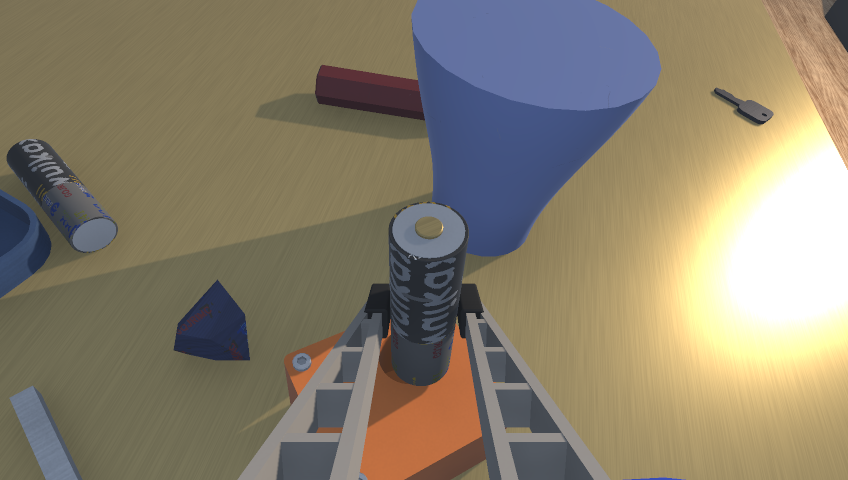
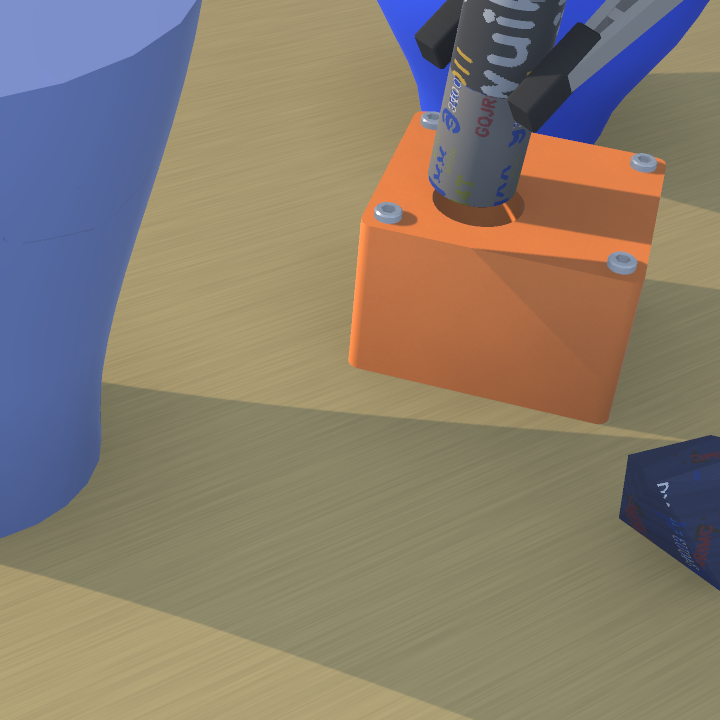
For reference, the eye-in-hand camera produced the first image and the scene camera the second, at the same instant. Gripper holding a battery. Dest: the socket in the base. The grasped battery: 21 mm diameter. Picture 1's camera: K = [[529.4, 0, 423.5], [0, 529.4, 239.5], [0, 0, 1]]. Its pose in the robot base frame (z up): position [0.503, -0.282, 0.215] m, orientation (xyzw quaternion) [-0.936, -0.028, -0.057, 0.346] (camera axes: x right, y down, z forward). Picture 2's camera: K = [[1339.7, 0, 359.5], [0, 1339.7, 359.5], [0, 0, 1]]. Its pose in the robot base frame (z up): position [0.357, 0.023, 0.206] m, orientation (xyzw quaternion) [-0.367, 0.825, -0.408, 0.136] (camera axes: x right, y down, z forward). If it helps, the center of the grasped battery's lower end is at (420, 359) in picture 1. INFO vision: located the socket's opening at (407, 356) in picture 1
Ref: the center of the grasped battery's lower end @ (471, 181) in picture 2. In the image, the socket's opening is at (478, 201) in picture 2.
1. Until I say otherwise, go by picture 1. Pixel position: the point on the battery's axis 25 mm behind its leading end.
(423, 322)
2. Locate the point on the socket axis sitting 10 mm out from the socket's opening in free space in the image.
(410, 342)
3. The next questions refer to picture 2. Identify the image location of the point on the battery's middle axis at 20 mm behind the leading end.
(489, 108)
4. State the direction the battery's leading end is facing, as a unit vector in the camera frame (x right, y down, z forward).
[-0.14, 0.72, 0.68]
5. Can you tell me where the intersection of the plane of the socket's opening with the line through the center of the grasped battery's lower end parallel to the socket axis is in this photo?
(470, 190)
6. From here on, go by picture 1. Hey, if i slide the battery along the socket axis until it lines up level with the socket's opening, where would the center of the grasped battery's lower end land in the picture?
(419, 362)
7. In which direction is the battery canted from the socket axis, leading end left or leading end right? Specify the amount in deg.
5° right
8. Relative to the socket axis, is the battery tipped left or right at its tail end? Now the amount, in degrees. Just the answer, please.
5° left
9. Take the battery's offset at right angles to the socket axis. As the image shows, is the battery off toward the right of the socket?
Yes
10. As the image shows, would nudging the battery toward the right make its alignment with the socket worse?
Yes
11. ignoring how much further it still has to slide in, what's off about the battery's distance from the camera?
it's too close
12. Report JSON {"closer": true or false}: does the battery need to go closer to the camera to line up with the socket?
{"closer": false}
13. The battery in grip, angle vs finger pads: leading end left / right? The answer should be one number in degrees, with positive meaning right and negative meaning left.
-2
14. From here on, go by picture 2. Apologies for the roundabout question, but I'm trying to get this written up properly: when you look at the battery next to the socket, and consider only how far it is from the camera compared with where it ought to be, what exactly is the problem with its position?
It's too far from the camera
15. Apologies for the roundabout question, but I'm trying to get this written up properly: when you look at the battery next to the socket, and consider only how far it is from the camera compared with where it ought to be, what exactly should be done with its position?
Move it closer to the camera
